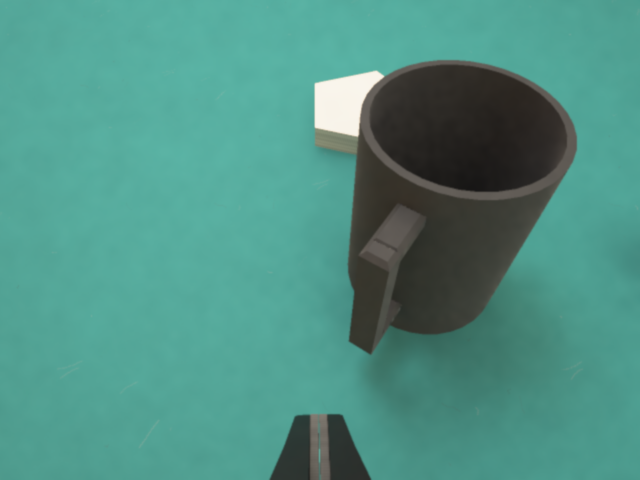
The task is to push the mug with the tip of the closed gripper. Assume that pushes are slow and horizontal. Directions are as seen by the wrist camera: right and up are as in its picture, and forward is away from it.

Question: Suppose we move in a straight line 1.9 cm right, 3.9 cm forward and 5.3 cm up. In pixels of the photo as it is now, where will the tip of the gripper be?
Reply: (369, 241)

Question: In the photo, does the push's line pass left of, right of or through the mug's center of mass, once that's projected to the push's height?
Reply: Left of it

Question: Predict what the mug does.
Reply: It slides, and turns clockwise by about 5° (seen from above).
